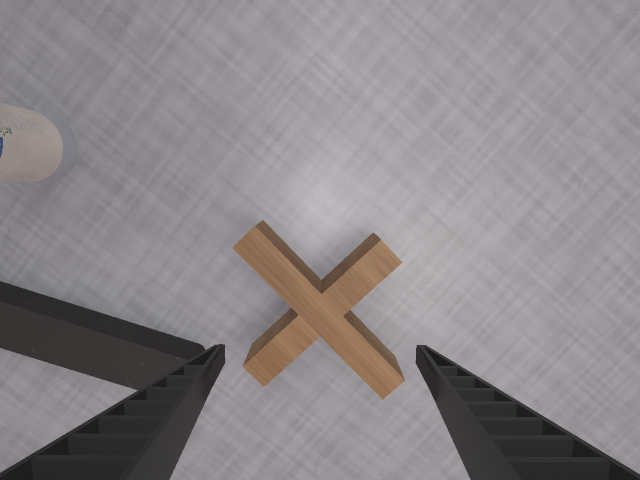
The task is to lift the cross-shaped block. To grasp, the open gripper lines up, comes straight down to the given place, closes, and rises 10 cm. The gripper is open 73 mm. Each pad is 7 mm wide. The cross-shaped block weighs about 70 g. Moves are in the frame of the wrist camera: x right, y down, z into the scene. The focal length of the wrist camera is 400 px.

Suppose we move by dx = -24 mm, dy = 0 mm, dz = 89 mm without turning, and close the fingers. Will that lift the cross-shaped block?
No.

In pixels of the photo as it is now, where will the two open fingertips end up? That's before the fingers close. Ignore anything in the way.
(220, 312) and (341, 312)

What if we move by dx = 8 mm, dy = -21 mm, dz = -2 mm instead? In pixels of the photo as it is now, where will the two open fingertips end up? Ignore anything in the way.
(243, 299) and (437, 300)

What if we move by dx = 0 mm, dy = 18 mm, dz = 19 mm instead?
(235, 382) and (405, 383)
